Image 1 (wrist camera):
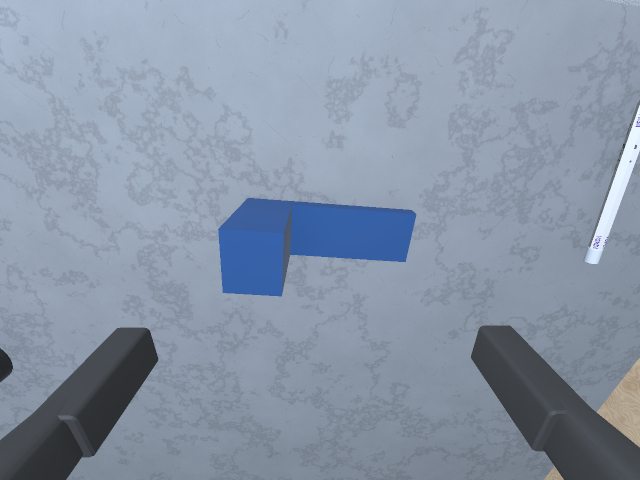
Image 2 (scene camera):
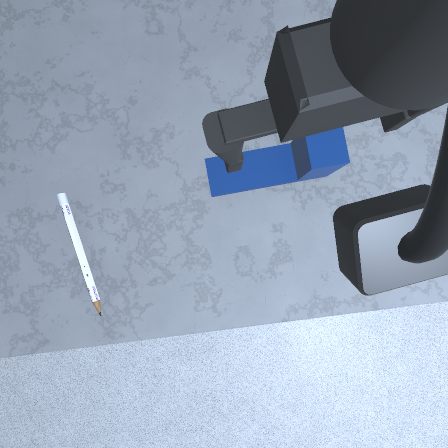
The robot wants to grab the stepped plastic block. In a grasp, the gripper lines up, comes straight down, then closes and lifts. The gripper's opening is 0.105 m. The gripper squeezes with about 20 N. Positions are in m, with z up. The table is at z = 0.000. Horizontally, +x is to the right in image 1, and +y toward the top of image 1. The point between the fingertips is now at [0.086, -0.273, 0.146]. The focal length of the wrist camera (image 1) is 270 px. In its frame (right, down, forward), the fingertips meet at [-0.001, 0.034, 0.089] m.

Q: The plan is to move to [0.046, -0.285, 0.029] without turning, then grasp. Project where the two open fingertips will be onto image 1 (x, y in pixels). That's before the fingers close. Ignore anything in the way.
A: [190, 239] and [332, 239]

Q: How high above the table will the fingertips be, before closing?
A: 0.029 m

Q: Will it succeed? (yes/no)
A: yes
